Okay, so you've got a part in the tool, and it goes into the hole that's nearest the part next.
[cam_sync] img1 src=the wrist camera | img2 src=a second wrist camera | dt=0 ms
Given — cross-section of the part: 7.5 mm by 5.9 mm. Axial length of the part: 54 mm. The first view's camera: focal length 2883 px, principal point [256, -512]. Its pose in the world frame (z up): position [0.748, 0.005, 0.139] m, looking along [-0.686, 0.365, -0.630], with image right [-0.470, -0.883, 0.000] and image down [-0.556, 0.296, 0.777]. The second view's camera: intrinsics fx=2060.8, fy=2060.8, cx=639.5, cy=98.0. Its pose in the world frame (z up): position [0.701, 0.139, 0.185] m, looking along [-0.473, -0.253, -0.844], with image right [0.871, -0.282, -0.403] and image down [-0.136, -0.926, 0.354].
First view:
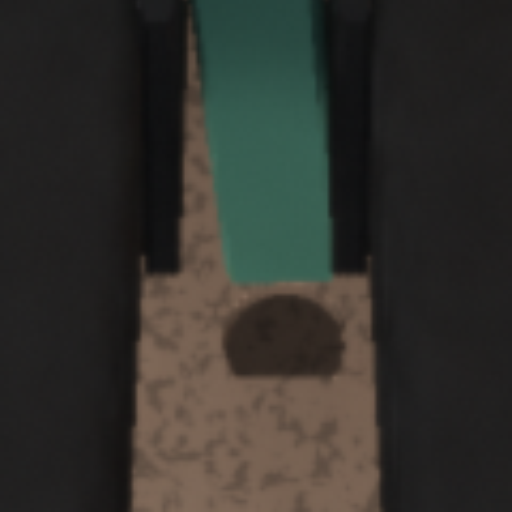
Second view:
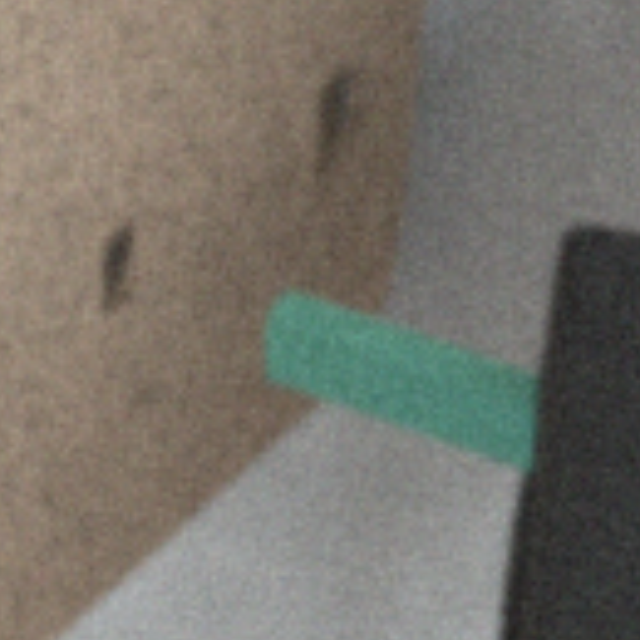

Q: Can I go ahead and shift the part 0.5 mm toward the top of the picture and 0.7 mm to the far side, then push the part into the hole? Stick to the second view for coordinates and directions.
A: Yes. It's already straight, so go ahead.
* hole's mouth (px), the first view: [285, 339]
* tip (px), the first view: [281, 251]
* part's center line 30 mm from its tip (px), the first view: [258, 18]
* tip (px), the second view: [280, 335]
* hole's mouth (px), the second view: [123, 267]
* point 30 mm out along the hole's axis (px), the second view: [428, 385]
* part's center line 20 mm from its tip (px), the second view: [495, 409]
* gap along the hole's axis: 16.4 mm
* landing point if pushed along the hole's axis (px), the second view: [117, 271]
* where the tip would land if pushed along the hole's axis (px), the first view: [285, 351]
